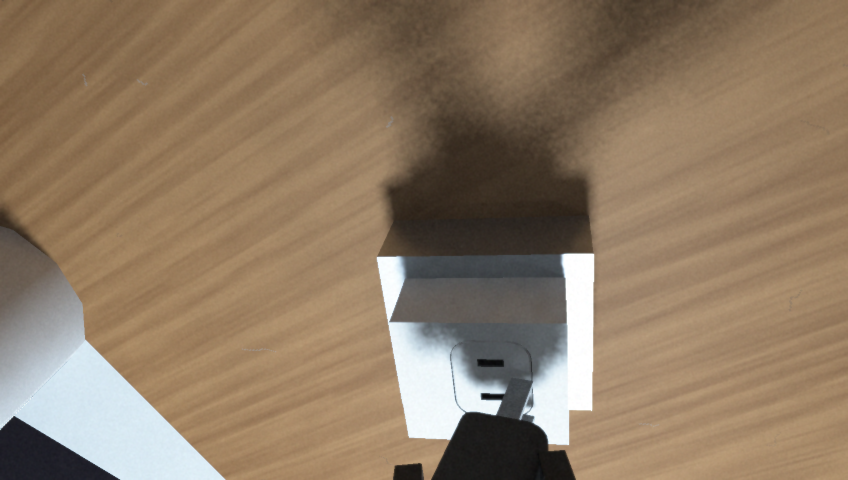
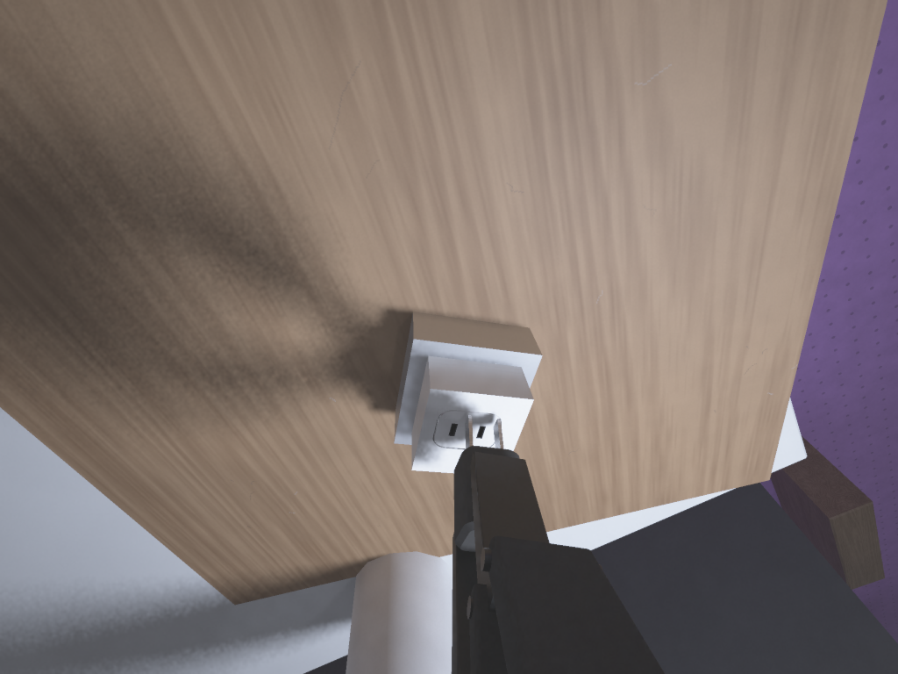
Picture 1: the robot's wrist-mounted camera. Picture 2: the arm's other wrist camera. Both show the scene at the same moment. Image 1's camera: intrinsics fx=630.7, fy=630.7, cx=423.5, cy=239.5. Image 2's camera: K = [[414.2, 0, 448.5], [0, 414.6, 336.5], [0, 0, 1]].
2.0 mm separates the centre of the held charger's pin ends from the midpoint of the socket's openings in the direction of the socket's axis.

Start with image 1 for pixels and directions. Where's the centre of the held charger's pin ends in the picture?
(523, 398)
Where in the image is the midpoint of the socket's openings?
(492, 380)
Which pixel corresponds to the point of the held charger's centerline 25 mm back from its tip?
(499, 461)
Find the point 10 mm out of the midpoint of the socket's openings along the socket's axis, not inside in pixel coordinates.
(489, 404)
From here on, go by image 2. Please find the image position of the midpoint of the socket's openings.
(467, 431)
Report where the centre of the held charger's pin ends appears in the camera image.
(482, 420)
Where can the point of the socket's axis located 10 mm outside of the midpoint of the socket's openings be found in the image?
(469, 448)
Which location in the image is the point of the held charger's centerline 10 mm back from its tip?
(484, 440)
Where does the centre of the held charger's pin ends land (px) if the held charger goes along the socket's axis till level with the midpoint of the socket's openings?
(481, 417)
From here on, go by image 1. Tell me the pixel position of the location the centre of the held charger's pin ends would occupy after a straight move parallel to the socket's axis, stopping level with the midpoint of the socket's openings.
(523, 393)
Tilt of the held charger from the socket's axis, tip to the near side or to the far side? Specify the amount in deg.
far side, 1°
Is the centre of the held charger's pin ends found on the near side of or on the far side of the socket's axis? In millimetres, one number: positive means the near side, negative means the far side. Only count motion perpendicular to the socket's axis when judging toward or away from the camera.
-3.5
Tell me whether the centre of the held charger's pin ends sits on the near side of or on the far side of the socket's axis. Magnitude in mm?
far side, 3.5 mm
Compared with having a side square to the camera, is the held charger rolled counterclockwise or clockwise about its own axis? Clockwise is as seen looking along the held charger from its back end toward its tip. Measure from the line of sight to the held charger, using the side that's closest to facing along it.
counterclockwise
